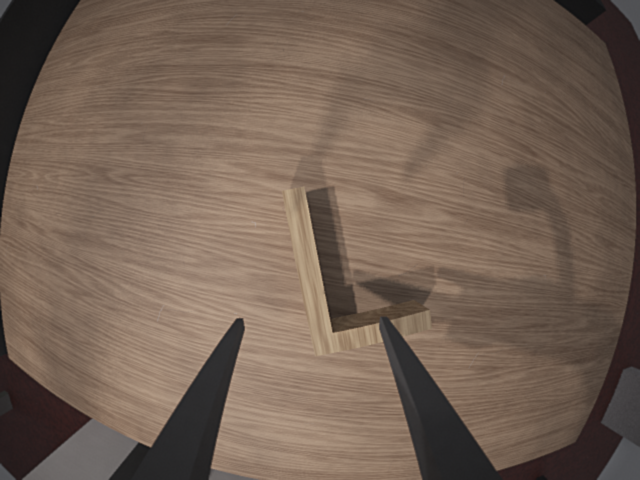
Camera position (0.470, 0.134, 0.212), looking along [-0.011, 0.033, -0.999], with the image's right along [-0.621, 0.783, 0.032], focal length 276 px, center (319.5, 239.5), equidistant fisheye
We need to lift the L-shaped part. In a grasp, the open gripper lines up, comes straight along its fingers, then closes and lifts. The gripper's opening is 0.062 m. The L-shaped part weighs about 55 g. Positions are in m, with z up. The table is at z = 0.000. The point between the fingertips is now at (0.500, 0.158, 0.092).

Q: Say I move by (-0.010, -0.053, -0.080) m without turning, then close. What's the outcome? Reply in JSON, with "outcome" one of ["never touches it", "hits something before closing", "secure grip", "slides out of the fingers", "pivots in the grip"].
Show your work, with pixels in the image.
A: Open fingertips: (222, 234) and (304, 234)
Their height above the table: 0.012 m
Way in: a finger hits the L-shaped part at (303, 250).
Answer: {"outcome": "hits something before closing"}

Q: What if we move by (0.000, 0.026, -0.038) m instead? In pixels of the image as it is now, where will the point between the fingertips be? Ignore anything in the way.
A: (346, 329)

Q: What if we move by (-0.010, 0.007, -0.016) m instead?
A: (336, 307)
